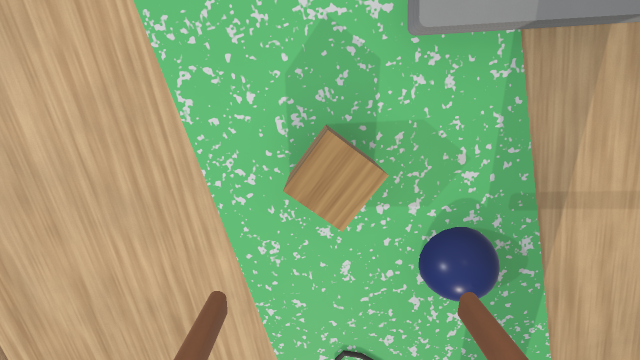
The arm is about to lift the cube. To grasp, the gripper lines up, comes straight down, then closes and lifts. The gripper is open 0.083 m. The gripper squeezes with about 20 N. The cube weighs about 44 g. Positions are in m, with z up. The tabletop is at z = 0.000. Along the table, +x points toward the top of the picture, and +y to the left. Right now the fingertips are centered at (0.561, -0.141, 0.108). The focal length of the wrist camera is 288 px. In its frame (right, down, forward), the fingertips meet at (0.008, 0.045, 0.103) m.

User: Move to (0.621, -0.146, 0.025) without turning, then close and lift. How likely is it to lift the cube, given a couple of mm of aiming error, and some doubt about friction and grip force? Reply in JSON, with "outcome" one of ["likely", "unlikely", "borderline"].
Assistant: {"outcome": "unlikely"}

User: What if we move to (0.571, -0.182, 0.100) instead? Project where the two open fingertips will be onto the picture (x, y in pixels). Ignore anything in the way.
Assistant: (341, 267) and (561, 269)

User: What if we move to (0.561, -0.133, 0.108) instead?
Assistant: (206, 304) and (438, 305)

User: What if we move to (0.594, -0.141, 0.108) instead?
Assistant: (218, 218) and (471, 220)

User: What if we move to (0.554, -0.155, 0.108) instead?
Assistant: (267, 319) and (494, 320)

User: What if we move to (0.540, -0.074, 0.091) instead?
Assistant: (89, 319) and (282, 320)

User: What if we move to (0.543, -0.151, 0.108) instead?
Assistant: (259, 345) and (480, 346)
